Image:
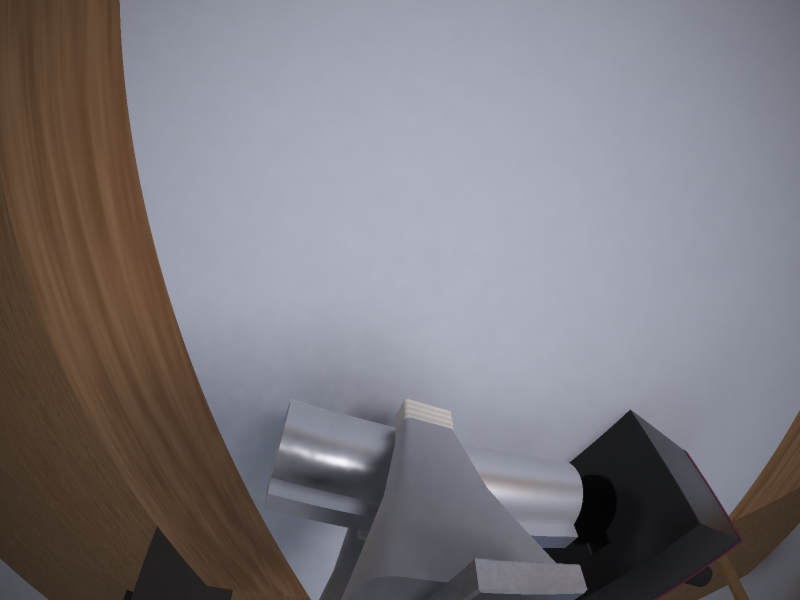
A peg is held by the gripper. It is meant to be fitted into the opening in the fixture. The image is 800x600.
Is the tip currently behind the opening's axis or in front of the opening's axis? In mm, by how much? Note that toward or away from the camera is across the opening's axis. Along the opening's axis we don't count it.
in front, 2 mm

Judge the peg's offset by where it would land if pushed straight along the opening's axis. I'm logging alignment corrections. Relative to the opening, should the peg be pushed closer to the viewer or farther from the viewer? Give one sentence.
It should be pushed farther from the viewer.

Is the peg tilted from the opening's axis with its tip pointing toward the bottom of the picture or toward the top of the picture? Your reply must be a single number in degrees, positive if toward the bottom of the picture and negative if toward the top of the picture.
-11

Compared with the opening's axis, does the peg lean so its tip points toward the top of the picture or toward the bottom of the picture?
up

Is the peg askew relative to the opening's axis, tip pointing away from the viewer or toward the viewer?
toward

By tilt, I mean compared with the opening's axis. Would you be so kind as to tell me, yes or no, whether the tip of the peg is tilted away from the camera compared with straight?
No
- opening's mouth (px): (584, 508)
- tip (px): (555, 499)
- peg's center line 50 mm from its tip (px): (450, 485)
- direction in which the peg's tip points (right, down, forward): [0.93, 0.31, 0.21]
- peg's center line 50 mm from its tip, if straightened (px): (469, 465)
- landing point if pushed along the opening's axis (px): (586, 510)
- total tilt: 14 deg
